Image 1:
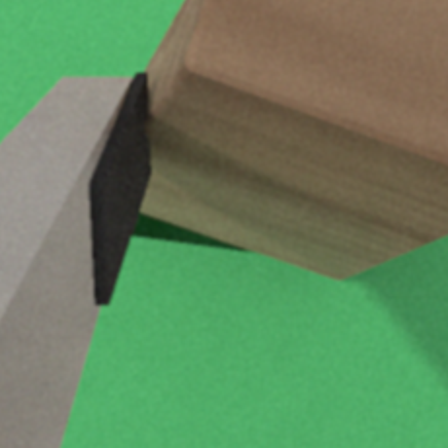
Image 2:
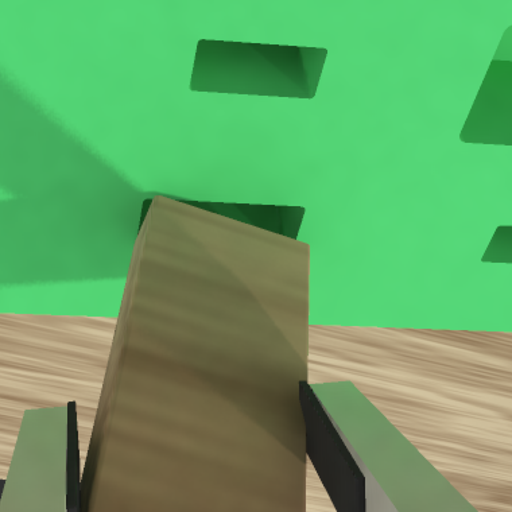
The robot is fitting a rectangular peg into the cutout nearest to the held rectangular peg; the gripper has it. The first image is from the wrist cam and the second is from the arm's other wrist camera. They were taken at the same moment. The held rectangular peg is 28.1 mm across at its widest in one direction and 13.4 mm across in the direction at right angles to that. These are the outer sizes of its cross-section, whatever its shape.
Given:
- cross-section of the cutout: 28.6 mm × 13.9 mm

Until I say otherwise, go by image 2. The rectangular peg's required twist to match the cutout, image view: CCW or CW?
CCW
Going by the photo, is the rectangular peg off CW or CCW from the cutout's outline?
It's off 10° CW.
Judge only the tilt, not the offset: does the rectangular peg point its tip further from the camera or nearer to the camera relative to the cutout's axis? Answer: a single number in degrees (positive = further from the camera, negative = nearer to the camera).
3
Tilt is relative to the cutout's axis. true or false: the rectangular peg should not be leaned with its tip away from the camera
true
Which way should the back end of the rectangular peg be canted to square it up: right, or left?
It should be canted right.
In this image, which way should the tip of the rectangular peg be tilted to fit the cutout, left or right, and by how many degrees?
Left, 11 degrees
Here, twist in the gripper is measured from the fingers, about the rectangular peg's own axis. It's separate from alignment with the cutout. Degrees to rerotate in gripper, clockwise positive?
-17°
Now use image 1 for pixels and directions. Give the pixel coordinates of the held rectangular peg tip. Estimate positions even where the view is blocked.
(239, 182)
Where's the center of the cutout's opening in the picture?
(240, 187)
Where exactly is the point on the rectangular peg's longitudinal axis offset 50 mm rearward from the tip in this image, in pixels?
(358, 79)
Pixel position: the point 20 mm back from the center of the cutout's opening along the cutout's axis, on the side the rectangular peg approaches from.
(238, 148)
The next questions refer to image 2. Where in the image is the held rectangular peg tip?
(220, 243)
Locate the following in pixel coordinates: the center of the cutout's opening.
(219, 230)
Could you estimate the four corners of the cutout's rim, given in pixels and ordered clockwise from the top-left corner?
(143, 198), (306, 206), (289, 260), (134, 253)
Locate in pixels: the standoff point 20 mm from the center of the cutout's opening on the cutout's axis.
(232, 320)
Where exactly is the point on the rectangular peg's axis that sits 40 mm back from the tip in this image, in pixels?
(196, 443)
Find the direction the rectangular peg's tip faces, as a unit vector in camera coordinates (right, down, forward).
[0.15, -0.61, 0.78]
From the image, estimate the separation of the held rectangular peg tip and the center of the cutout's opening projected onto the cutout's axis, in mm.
3.0 mm
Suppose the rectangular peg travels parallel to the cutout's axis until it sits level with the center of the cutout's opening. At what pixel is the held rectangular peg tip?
(219, 230)
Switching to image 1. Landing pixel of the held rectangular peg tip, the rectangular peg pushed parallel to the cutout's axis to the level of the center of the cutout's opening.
(240, 187)
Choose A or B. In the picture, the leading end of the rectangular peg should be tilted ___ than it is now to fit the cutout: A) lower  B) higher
A
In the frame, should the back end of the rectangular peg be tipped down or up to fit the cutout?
up
